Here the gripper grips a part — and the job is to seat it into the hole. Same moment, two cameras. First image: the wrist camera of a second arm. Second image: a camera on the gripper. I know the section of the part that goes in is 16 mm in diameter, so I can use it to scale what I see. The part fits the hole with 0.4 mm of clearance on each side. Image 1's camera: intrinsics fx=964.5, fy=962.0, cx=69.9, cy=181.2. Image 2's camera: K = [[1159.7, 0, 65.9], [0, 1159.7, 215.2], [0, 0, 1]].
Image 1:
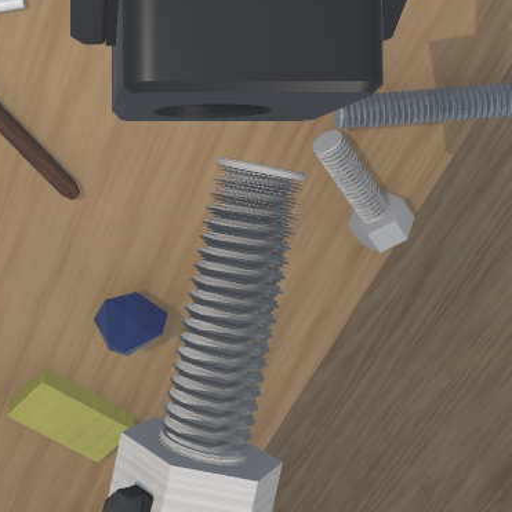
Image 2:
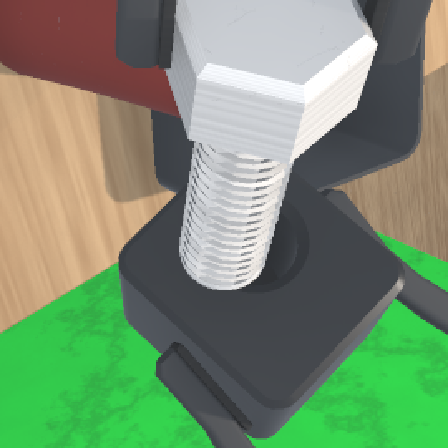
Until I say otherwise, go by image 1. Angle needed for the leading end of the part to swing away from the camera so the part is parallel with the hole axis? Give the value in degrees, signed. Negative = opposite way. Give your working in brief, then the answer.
If it were straight, the part would be seen about 87° from end-on
It's seen about 90° from end-on
Its rear end leans 90 - 87 = 3° farther from the camera, so its leading end points closer to the camera
Answer: 3
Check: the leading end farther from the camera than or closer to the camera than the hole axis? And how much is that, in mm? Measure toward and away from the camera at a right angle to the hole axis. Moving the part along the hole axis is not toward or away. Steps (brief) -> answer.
Image 1: leading end at (261, 164), hole at (211, 111)
Image 2: leading end at (221, 254), hole at (254, 240)
Let g be the gap along the axis, d the offset away from image 1's camera, and s the offset to the right in image 1
s ≈ 8.4 mm
In image 1 it looks 9.3 mm out along the axis: 0.99 g + 0.11 d = 9.3
In image 2 it looks -5.1 mm across the axis (right is positive): -0.94 d - 0.33 s = -5.1
Solving: g = 9.1 mm, d = 2.5 mm
Answer: Farther, 2.5 mm
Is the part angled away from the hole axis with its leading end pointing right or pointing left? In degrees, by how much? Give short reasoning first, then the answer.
Leading end at (261, 164)
50 mm back along its center line: (202, 445)
If it were straight, that would be at (264, 459)
The difference has a component of 61.4 px left
At about 5.91 px/mm, that's 61.4 / 5.91 = 10.4 mm
Its rear end leans asin(10.4 / 50) = 12° that way, so its leading end points right
Answer: Right, 12°
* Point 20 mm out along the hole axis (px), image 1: (212, 228)
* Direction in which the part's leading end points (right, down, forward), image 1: [0.19, -0.98, -0.06]
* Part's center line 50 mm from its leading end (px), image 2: (257, 85)
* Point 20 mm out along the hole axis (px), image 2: (262, 205)
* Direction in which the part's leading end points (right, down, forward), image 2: [0.01, 0.52, 0.85]
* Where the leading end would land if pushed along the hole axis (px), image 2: (219, 268)
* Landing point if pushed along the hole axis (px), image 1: (261, 112)
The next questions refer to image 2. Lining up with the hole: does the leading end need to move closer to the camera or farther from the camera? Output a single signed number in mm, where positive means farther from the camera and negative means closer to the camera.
6.9
